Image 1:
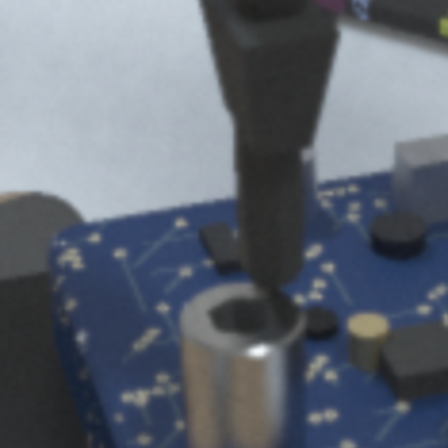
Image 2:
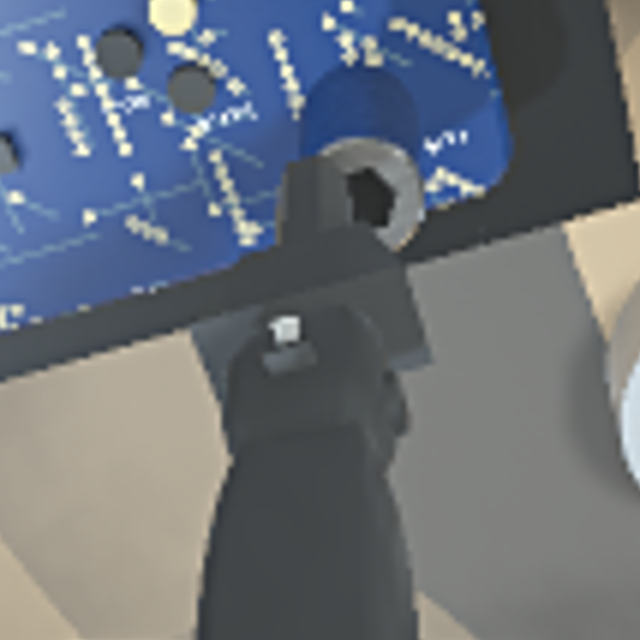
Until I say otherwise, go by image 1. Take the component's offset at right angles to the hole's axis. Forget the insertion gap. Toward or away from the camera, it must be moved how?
Toward the camera

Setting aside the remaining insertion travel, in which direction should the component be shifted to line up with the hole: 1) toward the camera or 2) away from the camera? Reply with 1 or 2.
1

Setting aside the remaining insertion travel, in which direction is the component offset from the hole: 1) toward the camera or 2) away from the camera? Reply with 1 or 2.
2

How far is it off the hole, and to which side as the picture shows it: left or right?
2.9 mm to the right
